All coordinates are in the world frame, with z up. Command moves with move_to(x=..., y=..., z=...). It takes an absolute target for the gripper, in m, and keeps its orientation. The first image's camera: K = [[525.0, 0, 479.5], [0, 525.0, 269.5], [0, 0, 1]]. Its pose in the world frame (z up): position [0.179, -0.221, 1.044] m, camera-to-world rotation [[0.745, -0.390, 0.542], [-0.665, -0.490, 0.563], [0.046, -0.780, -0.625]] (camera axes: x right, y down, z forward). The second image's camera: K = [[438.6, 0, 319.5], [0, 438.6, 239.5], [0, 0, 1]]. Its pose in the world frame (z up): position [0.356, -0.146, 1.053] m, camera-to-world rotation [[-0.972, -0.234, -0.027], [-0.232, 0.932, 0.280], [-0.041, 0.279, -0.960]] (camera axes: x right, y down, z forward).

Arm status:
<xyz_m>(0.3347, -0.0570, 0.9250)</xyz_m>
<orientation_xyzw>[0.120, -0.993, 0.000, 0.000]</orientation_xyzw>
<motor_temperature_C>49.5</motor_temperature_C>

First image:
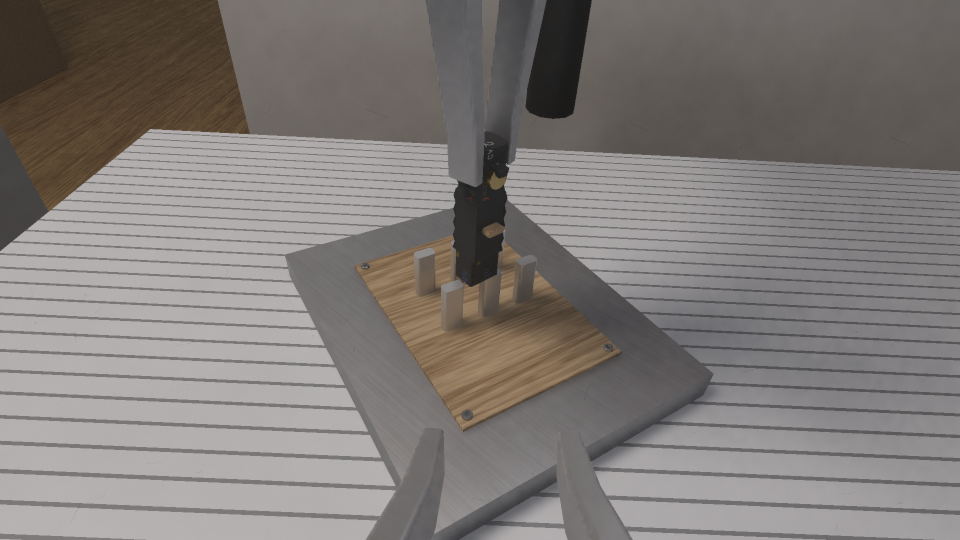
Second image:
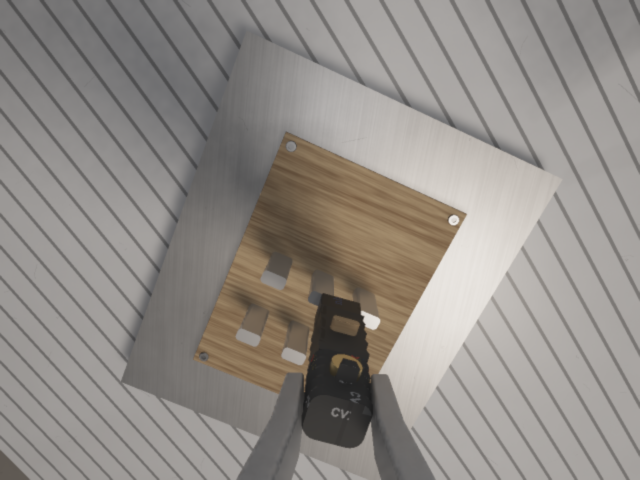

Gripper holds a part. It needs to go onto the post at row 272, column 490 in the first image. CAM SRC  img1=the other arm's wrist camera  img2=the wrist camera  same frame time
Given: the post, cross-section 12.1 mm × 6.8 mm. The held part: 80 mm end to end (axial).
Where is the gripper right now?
(0.3347, -0.0570, 0.9250)
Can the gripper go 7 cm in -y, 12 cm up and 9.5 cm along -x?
move_to(x=0.2397, y=-0.1270, z=1.0450)
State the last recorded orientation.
[0.120, -0.993, 0.000, 0.000]
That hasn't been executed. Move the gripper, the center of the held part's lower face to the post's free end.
move_to(x=0.3437, y=-0.0595, z=0.9235)
